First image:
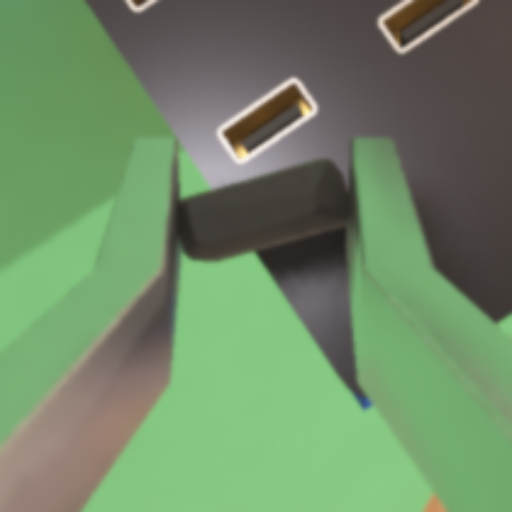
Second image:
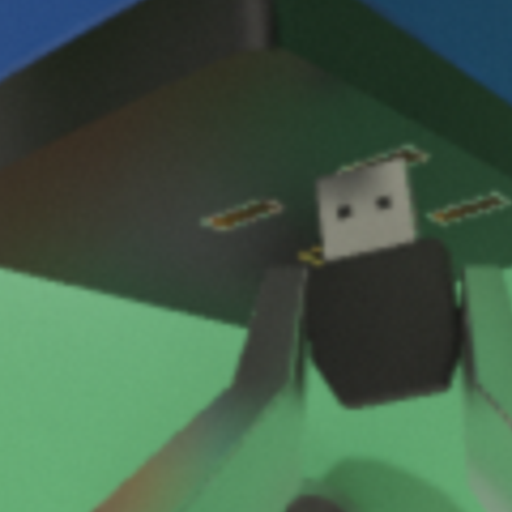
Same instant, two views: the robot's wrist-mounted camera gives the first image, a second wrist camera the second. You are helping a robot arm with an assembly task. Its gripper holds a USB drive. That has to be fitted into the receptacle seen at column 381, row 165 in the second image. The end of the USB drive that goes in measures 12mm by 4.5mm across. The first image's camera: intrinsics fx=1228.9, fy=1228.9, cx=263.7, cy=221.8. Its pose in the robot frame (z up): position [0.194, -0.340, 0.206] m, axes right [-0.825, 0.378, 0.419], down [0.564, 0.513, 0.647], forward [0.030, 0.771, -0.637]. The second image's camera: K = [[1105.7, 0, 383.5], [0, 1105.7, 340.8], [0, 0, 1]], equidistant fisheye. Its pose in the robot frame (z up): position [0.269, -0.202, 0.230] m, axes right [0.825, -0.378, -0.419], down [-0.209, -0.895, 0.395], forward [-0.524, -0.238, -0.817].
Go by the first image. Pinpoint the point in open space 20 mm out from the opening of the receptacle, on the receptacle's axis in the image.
(252, 93)
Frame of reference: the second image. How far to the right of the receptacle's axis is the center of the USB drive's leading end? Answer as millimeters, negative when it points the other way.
-2.6
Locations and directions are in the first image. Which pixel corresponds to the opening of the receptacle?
(267, 120)
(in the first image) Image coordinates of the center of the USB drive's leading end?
(285, 220)
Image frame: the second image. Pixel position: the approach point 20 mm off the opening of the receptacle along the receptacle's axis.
(394, 296)
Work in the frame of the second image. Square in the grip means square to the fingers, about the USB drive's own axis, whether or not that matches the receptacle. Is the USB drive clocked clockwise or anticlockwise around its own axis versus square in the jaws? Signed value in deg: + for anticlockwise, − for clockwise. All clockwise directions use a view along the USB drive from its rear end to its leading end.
15.3
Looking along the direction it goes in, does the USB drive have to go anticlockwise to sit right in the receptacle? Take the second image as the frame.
Yes
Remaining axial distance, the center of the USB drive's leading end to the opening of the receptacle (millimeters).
7.1 mm
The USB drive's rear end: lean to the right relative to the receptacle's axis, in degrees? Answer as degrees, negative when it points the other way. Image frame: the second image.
2.5
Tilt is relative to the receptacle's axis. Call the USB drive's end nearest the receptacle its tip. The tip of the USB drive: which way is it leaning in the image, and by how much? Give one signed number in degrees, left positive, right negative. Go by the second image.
2.5°
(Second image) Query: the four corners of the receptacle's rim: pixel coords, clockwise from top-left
(337, 172), (407, 147), (425, 157), (356, 181)
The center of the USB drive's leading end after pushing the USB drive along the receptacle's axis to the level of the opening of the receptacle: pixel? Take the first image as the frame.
(289, 224)
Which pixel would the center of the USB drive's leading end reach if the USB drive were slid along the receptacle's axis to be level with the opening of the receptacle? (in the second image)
(358, 125)
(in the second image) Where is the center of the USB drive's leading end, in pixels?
(363, 173)
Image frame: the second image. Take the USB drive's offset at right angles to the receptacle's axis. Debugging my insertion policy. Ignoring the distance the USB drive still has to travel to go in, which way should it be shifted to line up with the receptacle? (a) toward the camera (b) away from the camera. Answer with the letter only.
b
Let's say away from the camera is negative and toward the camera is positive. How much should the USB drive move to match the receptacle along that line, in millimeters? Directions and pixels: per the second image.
-14.3 mm
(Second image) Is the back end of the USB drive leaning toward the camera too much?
Yes
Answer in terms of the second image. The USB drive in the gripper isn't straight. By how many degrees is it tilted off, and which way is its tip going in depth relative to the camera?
1.9°, tip away from the camera
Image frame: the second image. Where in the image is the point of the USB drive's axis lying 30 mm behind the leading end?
(394, 395)
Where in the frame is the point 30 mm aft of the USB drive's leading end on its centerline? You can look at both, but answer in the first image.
(251, 206)
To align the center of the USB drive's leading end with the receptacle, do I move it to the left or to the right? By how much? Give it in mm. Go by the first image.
Left, 3.0 mm
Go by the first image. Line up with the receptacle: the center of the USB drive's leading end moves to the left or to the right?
Left
